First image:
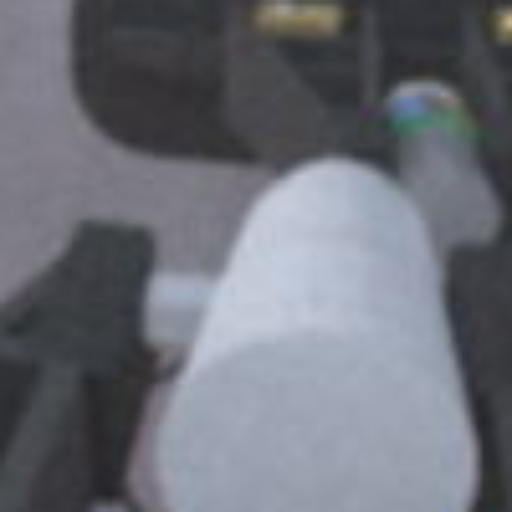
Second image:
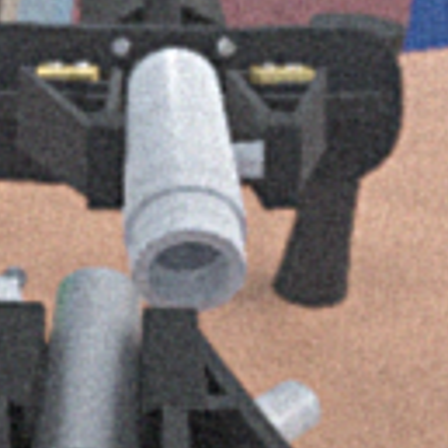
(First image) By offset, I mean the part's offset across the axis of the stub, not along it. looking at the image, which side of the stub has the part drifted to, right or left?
left
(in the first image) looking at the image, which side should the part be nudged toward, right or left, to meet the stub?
right
